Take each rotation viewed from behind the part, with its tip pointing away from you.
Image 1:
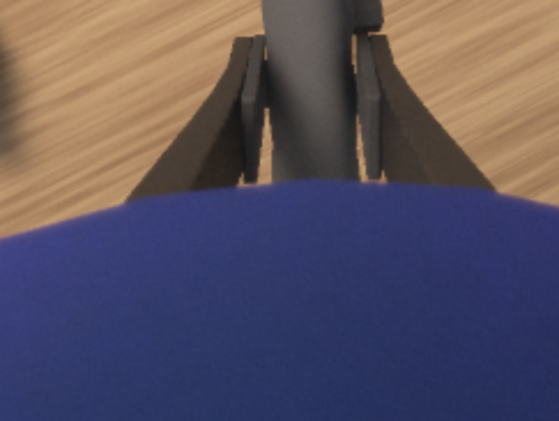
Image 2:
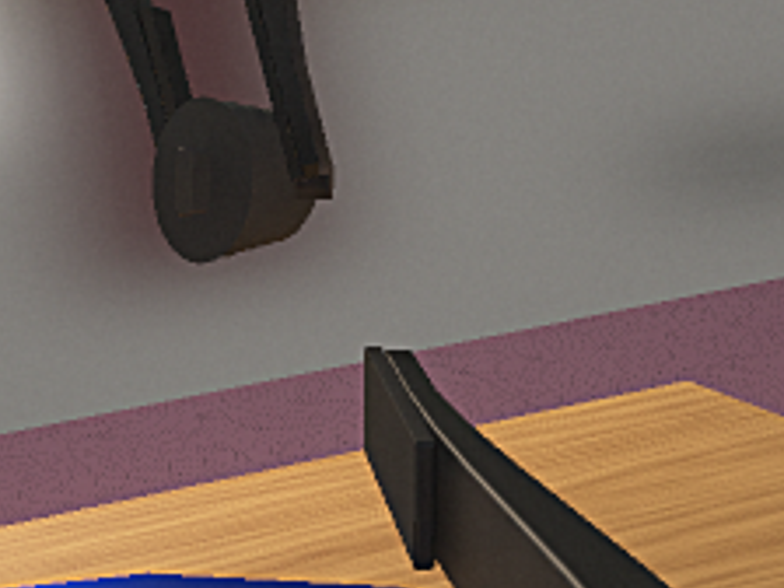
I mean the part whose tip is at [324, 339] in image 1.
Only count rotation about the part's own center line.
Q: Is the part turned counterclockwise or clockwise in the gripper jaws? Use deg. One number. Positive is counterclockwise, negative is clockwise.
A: +17
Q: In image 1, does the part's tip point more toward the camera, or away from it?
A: away
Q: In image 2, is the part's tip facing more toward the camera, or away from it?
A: toward
